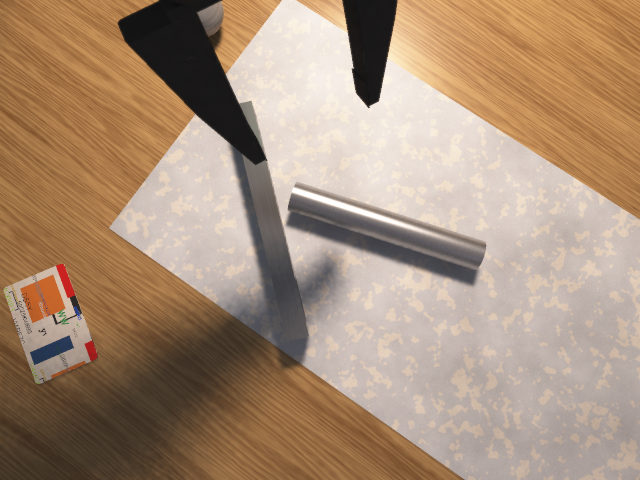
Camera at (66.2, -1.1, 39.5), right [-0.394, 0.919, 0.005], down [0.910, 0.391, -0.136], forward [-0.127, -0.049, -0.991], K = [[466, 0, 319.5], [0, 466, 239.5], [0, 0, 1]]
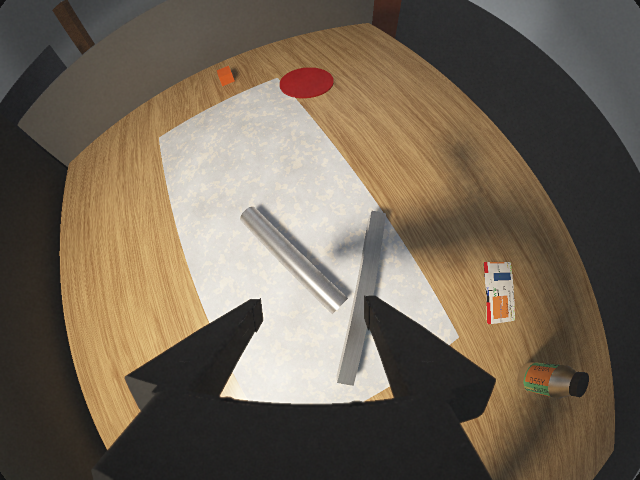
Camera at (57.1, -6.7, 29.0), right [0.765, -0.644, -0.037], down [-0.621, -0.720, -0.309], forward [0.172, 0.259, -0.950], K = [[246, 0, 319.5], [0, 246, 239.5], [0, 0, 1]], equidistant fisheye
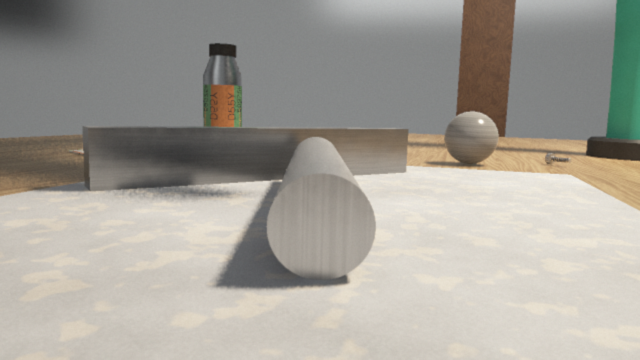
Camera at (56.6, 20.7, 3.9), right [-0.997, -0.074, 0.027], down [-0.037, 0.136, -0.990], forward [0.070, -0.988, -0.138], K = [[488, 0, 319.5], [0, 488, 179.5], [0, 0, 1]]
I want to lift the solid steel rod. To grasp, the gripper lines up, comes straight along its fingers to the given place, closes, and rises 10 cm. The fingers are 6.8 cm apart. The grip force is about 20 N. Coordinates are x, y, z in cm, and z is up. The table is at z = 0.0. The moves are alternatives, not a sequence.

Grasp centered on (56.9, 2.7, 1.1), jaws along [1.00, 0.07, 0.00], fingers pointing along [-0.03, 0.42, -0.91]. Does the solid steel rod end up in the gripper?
Yes

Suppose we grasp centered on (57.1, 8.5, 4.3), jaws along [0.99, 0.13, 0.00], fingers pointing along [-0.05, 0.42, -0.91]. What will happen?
The fingers miss it, and close on air.

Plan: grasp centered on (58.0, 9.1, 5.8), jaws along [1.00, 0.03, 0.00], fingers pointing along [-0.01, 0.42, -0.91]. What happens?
The fingers miss it, and close on air.

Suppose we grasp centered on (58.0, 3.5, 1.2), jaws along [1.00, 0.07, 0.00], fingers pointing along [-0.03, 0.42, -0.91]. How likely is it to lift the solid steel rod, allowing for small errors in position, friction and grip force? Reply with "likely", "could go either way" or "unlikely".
likely
